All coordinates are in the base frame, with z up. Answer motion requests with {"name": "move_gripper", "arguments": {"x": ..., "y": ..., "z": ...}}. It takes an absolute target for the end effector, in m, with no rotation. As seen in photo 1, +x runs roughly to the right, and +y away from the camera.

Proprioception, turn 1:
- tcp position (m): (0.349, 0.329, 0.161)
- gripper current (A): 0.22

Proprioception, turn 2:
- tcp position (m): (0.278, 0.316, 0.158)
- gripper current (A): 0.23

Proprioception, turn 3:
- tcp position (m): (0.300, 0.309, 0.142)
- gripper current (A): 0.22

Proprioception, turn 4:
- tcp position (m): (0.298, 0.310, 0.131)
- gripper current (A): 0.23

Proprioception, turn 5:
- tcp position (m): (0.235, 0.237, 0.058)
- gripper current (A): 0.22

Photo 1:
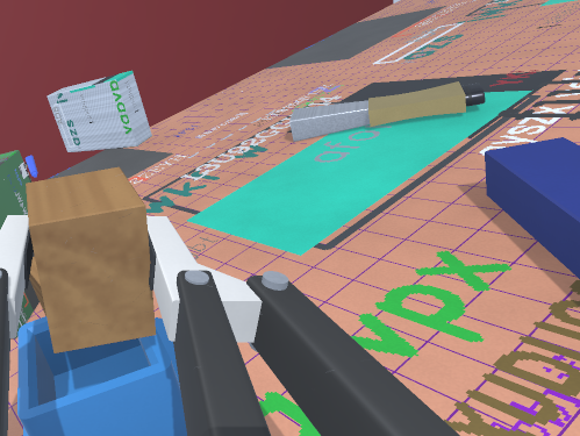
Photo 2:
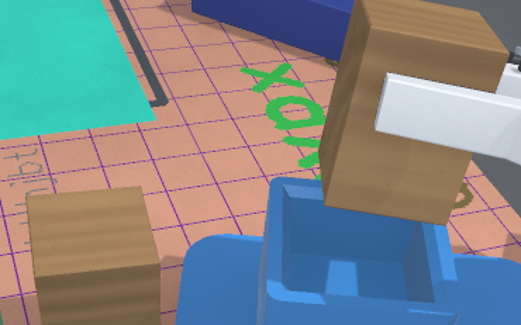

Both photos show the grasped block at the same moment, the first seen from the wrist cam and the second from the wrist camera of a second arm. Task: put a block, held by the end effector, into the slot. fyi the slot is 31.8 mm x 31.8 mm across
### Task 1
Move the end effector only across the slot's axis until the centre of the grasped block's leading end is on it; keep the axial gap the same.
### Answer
{"name": "move_gripper", "arguments": {"x": 0.228, "y": 0.239, "z": 0.058}}

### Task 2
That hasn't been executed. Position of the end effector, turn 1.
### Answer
(0.349, 0.329, 0.161)

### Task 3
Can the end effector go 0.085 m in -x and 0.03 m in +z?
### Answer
{"name": "move_gripper", "arguments": {"x": 0.150, "y": 0.237, "z": 0.088}}
